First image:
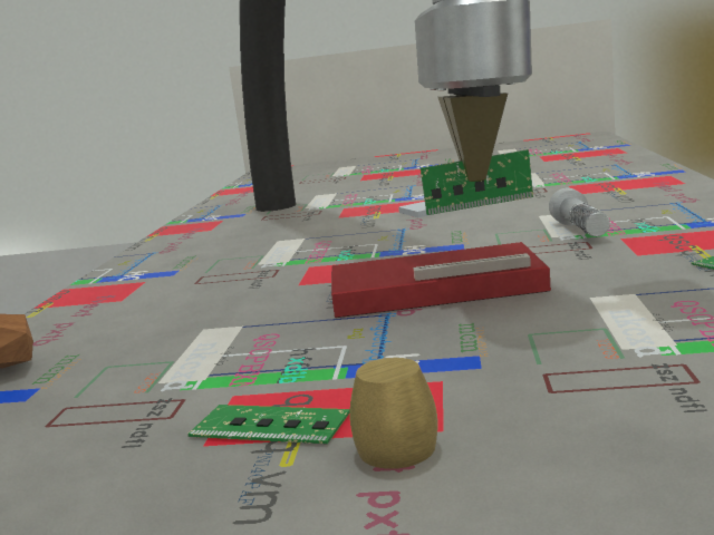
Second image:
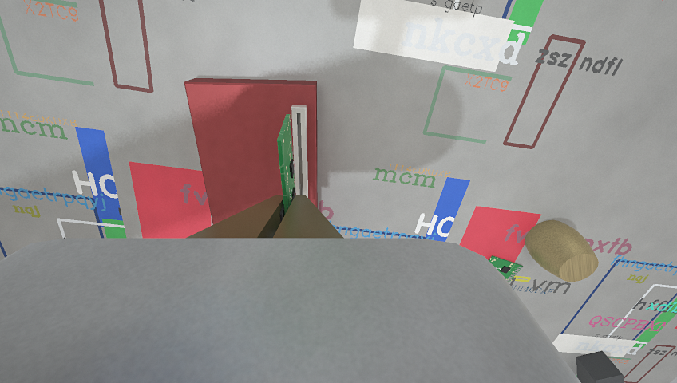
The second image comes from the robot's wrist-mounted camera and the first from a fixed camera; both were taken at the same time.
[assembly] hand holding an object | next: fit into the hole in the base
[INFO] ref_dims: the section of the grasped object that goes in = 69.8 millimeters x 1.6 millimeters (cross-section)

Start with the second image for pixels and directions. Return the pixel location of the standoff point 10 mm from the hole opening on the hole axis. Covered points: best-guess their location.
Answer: x=299, y=176
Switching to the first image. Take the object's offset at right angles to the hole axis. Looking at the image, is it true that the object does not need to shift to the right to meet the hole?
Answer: Yes
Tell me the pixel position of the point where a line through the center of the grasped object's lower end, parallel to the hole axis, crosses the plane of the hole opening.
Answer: x=484, y=260
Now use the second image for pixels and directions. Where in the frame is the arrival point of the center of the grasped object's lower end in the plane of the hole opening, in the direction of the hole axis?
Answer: x=300, y=156
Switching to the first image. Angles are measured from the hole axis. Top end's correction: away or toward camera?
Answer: away
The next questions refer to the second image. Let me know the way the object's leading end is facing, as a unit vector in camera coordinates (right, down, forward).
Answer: [-0.04, -0.50, 0.86]
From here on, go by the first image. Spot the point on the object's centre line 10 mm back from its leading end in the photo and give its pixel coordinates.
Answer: x=478, y=191
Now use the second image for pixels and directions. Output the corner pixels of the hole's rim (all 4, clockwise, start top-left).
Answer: x=296, y=114, x=300, y=114, x=303, y=216, x=300, y=216
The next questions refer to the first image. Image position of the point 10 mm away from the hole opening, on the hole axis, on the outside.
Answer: x=469, y=247
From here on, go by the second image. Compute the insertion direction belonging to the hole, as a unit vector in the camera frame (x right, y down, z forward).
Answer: [-0.02, -0.46, 0.89]
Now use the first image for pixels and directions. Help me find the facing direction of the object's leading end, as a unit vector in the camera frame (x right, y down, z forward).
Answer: [0.16, 0.95, 0.28]
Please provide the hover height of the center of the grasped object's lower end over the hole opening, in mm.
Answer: 36
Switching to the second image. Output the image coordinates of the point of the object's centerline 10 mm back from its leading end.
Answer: x=291, y=194
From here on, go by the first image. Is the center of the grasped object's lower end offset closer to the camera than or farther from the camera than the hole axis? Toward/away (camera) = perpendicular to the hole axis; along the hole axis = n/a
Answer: farther
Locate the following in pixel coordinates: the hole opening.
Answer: x=471, y=261
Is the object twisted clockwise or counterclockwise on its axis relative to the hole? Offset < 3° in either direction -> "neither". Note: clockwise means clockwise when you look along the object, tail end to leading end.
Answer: neither
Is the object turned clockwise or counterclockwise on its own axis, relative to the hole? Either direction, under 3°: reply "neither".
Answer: neither
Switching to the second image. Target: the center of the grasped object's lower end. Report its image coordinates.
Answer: x=293, y=184
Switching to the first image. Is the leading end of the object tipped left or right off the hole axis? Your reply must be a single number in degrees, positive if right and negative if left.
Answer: 2.2
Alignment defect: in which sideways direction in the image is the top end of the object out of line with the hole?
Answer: Left
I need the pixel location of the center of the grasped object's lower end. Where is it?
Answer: x=480, y=206
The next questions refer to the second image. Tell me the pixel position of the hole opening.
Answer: x=300, y=169
